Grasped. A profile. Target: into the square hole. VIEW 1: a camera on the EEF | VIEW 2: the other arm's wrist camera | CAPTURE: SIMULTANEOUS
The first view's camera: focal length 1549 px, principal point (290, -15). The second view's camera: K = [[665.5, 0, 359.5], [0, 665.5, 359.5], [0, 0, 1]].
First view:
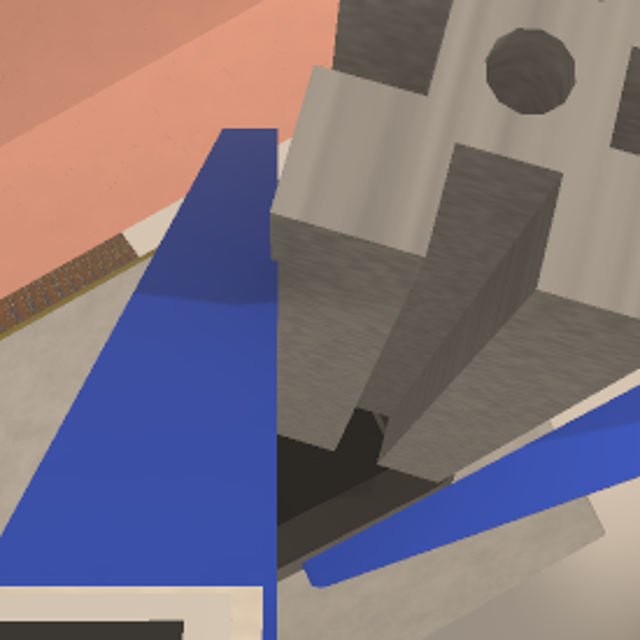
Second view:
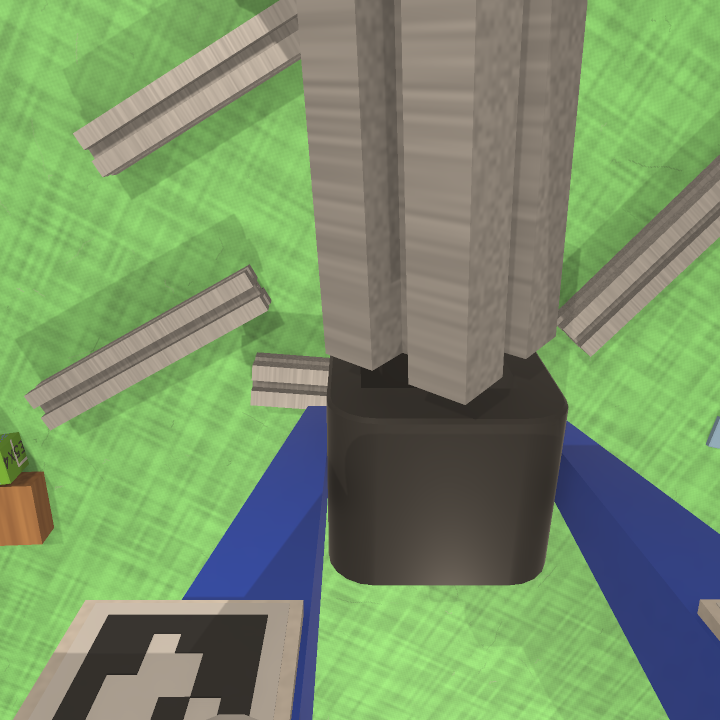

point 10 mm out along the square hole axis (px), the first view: (284, 412)
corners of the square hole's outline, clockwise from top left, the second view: (359, 330), (489, 330), (519, 388), (361, 388)
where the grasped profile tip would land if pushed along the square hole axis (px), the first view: (379, 382)
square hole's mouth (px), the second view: (431, 356)
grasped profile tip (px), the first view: (377, 374)
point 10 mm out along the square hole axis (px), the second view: (435, 289)
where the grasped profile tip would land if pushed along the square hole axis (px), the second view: (438, 394)
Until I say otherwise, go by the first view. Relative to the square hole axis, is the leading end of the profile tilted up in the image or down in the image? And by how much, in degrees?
up, 1°
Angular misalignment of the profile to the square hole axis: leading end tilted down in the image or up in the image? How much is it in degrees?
up, 1°
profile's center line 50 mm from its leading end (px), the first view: (411, 306)
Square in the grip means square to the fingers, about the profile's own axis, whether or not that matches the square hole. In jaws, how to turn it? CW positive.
-16°
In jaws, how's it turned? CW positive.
+16°
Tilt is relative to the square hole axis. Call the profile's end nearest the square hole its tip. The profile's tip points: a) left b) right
a
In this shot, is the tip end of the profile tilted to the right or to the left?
It's tilted to the left.
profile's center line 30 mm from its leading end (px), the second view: (443, 79)
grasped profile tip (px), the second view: (441, 344)
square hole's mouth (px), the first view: (291, 422)
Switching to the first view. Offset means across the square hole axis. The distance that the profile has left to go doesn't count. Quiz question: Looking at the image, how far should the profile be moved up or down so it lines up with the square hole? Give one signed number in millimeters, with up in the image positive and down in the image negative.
-5 mm
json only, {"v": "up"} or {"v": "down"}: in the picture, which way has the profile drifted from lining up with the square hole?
{"v": "up"}
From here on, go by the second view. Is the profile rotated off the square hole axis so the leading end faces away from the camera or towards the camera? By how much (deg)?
away, 4°
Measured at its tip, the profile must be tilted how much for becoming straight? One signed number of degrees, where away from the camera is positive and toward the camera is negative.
-4°
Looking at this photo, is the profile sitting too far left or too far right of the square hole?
It's sitting too far right.
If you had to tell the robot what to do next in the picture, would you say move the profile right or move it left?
I'd say move it left.
